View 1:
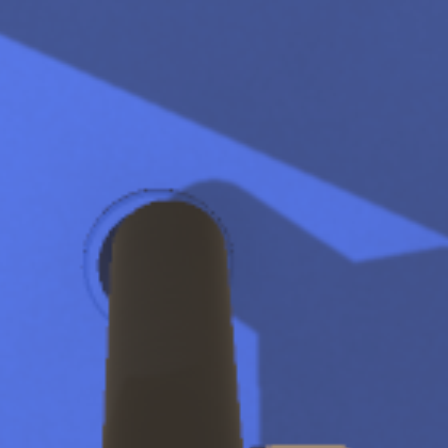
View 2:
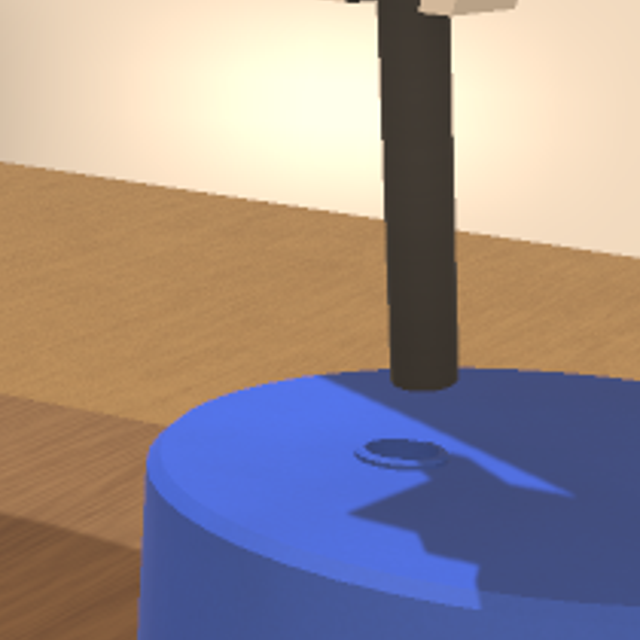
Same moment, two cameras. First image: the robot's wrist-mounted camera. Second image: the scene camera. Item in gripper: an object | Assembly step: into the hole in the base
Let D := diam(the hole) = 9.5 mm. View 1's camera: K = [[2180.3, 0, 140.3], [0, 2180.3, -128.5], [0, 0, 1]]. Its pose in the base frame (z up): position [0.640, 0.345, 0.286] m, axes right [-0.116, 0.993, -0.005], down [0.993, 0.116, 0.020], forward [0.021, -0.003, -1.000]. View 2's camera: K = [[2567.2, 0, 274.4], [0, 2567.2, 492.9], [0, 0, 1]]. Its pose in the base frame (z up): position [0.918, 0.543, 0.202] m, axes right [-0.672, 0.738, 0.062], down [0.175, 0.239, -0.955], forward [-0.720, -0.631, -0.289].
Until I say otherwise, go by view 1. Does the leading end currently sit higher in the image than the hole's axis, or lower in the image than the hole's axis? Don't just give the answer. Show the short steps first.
Leading end at (169, 253), hole at (158, 266)
Gap along the axis ≈ 8.9 mm
Pushed straight in, it lands at (168, 231)
Its miss has a component of 34.9 px up in the image
Scale that way ≈ 12.65 px/mm
Offset = 34.9 / 12.65 = 2.8 mm
So: Higher
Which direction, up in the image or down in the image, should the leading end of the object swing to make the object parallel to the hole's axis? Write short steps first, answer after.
Leading end at (169, 253)
20 mm back along its center line: (171, 370)
If it were straight, that would be at (171, 313)
The difference has a component of 59.1 px down in the image
At about 15.17 px/mm, that's 59.1 / 15.17 = 3.9 mm
Its tail end leans asin(3.9 / 20) = 11° that way, so its leading end points up in the image
So: Down
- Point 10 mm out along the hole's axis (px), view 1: (158, 293)
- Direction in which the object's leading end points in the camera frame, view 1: [0.01, -0.21, 0.98]
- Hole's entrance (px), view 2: (402, 449)
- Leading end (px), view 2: (424, 378)
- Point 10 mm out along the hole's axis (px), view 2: (408, 372)
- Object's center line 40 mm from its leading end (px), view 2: (415, 68)
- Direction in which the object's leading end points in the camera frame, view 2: [0.05, 0.90, 0.44]
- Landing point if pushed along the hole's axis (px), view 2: (419, 446)
